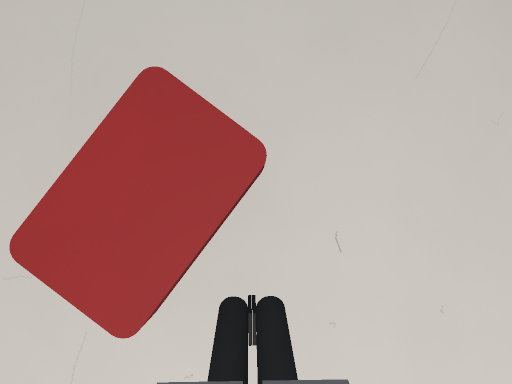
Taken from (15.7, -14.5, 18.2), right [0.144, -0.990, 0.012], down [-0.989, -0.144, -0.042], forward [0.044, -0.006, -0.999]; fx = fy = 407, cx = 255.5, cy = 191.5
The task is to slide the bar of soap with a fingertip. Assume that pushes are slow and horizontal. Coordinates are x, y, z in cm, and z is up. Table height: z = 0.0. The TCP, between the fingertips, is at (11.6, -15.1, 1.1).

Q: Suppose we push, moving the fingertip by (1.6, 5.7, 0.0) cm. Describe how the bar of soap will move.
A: It slides, and turns clockwise by about 35° (seen from above).

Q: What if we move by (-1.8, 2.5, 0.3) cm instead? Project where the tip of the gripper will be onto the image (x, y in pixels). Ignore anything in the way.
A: (184, 346)

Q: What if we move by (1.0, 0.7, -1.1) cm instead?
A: (240, 279)

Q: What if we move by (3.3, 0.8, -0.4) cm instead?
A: (244, 226)
